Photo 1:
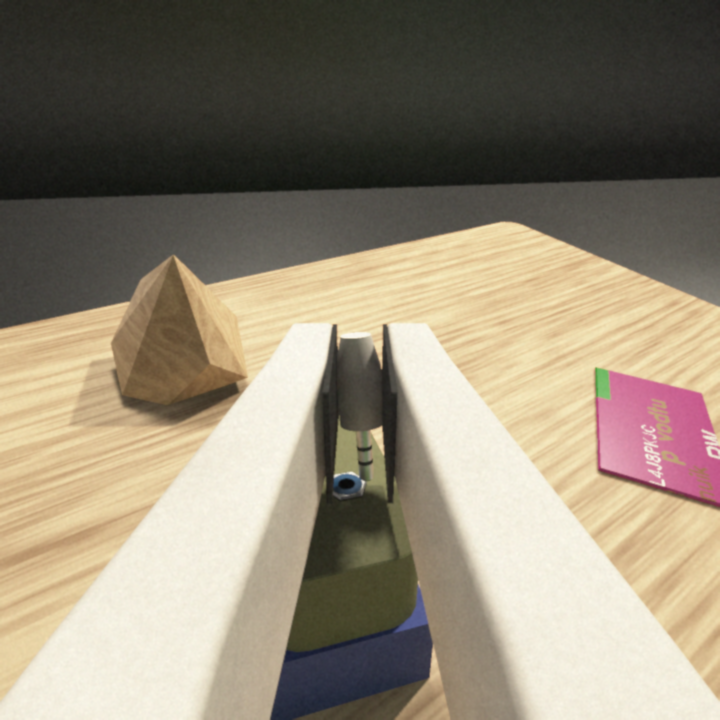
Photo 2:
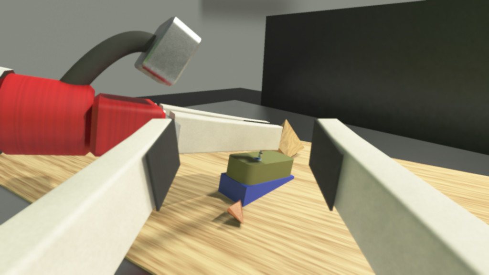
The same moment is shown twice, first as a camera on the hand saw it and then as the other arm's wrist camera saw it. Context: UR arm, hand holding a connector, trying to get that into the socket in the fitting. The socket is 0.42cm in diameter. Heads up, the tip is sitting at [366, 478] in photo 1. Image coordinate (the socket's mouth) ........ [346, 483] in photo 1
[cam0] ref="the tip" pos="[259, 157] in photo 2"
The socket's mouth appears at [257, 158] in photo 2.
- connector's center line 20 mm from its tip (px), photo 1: [360, 398]
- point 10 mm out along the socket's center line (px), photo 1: [346, 449]
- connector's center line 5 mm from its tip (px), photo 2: [260, 152]
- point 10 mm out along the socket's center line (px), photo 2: [259, 149]
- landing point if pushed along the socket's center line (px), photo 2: [258, 160]
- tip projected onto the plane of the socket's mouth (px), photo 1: [366, 487]
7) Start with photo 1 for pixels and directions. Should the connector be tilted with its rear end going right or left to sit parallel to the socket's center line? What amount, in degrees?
4° right
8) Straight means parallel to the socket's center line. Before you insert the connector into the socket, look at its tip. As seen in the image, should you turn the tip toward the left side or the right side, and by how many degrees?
The left side, 4 degrees
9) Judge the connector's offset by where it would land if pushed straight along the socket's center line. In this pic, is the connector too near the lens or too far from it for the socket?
Too near
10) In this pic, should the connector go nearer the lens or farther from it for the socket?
Farther
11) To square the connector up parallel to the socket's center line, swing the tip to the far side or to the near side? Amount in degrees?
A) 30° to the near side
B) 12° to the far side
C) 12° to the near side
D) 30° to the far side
B
